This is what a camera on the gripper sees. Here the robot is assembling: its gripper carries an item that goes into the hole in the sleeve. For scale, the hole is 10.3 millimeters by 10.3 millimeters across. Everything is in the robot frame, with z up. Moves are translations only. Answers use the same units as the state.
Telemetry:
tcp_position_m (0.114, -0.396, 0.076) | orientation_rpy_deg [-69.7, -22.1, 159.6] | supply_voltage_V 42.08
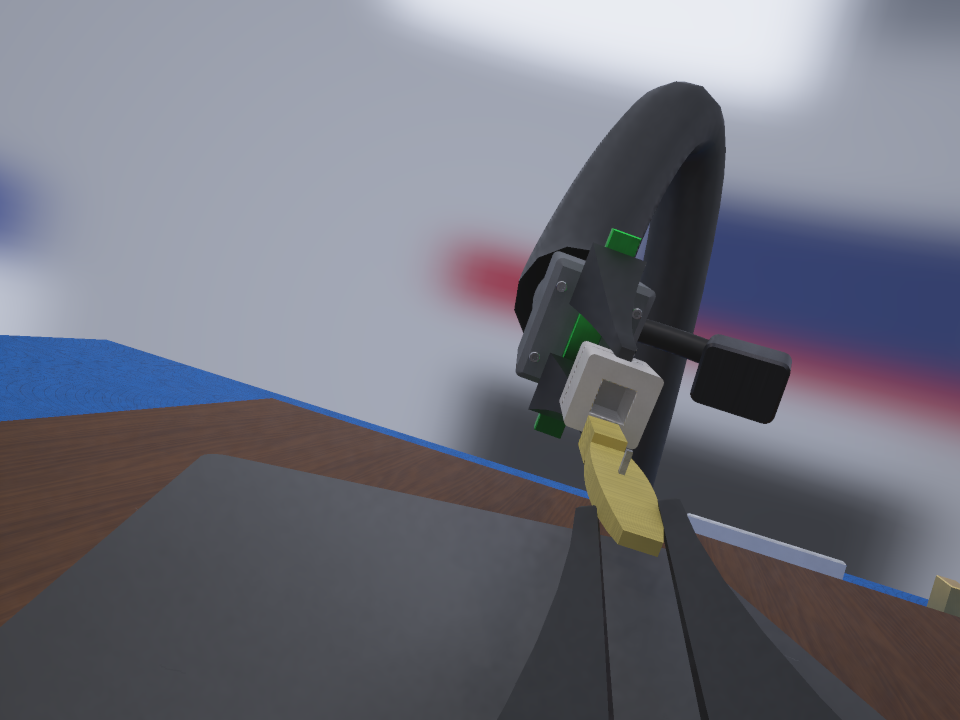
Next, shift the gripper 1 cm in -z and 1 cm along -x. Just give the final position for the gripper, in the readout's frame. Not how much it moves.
(0.104, -0.396, 0.066)
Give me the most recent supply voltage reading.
42.08 V
